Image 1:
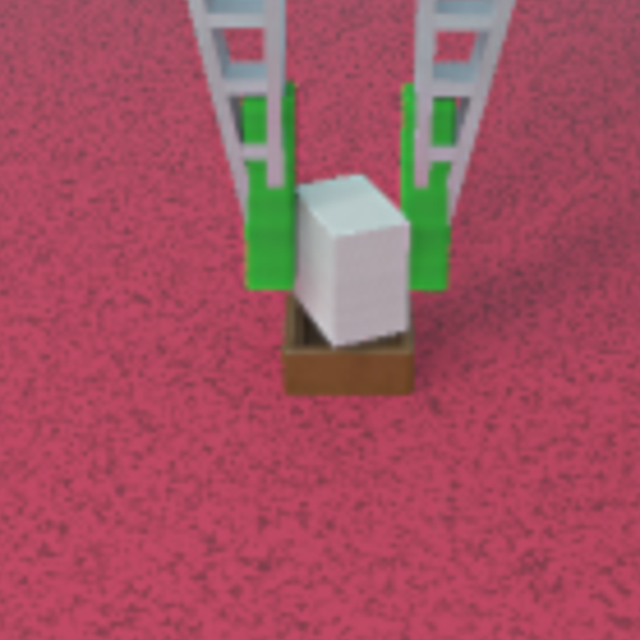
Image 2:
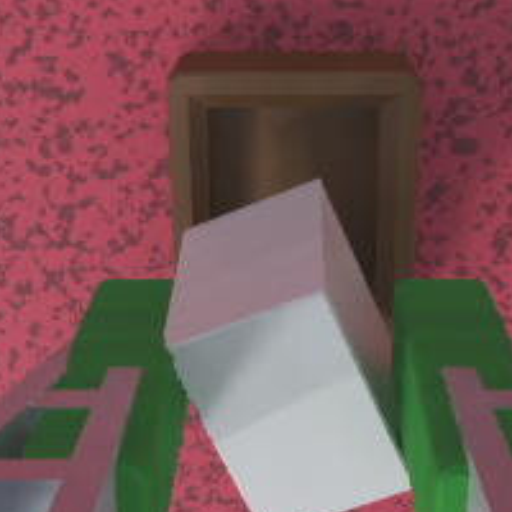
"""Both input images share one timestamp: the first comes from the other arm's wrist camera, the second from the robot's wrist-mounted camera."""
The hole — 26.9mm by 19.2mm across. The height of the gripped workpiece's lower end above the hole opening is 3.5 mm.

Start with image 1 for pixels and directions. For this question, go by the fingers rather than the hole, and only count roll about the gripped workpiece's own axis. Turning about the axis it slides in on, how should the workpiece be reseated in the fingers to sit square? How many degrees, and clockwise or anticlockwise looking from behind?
23 degrees clockwise
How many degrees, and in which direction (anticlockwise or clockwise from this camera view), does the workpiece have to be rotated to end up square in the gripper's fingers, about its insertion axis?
23°, clockwise
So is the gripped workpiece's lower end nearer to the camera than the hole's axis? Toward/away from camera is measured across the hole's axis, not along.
yes
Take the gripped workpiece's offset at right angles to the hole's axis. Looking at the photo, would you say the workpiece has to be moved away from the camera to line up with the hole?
Yes
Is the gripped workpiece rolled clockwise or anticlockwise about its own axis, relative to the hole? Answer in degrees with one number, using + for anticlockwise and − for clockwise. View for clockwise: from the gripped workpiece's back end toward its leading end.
23
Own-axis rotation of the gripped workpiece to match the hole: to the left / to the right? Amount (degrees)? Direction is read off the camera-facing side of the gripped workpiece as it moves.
left, 23 deg
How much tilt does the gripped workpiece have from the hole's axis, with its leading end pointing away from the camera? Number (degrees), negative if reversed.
4
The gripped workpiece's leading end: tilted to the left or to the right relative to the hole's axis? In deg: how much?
0 deg
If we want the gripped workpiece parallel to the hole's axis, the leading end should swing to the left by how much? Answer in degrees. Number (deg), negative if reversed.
0
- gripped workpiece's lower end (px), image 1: [348, 311]
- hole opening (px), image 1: [348, 312]
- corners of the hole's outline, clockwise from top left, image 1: [306, 285], [391, 284], [394, 342], [302, 342]
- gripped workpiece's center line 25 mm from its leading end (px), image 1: [348, 206]
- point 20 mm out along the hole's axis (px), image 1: [348, 228]
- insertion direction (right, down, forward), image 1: [-0.05, 0.85, 0.53]
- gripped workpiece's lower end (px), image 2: [293, 292]
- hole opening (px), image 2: [293, 226]
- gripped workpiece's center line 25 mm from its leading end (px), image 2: [293, 417]
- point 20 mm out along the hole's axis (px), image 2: [293, 299]
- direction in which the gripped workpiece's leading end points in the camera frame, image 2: [0.00, -0.46, 0.89]
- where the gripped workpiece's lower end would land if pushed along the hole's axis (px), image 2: [293, 279]
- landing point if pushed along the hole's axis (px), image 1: [348, 326]
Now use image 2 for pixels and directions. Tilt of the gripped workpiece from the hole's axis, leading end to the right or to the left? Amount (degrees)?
0 deg
